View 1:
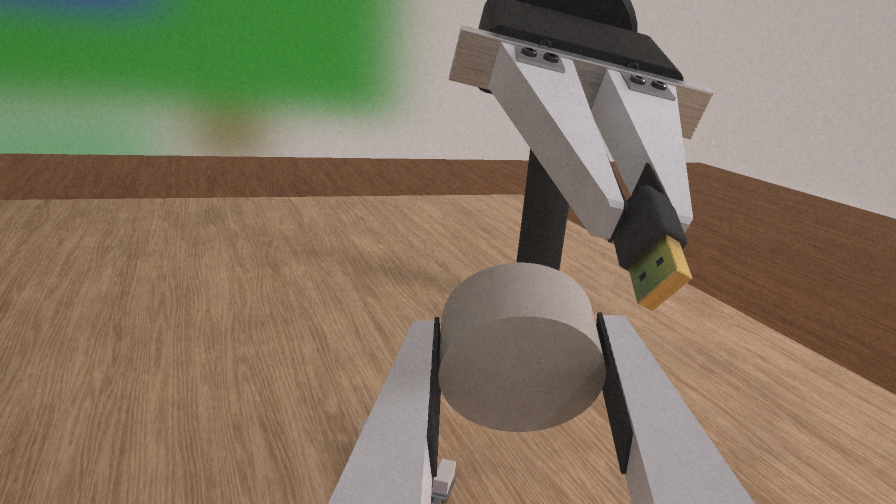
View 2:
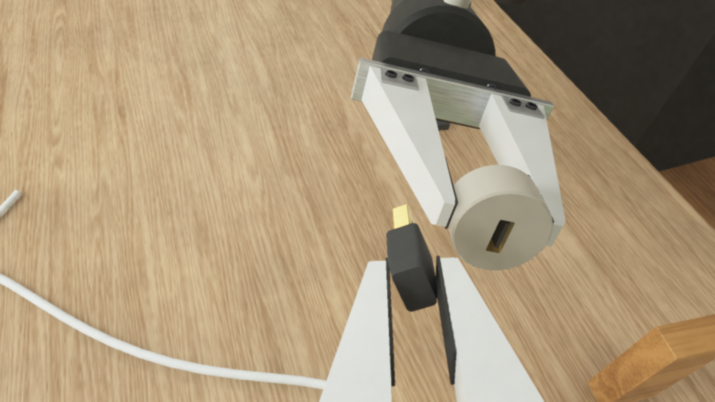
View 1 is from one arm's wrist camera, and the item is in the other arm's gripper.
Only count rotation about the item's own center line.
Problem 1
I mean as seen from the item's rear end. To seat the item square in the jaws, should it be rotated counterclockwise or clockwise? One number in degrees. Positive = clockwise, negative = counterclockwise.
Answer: 19
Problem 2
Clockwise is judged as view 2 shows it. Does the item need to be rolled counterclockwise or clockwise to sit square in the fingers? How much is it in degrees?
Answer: 19° clockwise
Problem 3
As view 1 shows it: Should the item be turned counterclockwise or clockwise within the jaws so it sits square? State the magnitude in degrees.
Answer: 19° counterclockwise
